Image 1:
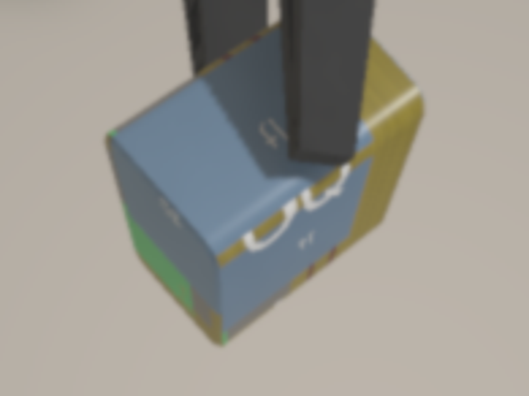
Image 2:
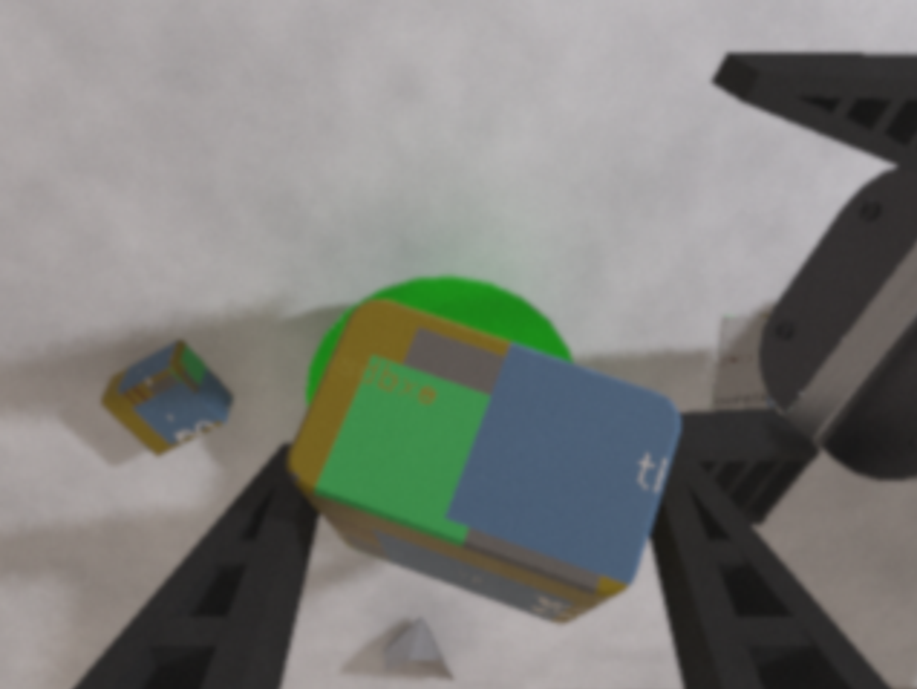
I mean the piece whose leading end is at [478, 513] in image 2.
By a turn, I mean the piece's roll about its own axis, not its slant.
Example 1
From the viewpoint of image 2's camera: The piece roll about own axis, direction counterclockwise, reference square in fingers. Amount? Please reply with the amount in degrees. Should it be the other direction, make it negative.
-20

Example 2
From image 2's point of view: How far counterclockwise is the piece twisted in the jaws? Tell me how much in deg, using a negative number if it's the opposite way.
-20

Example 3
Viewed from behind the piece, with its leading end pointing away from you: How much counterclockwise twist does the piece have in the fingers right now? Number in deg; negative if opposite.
-20

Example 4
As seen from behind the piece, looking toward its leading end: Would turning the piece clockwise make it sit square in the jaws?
no
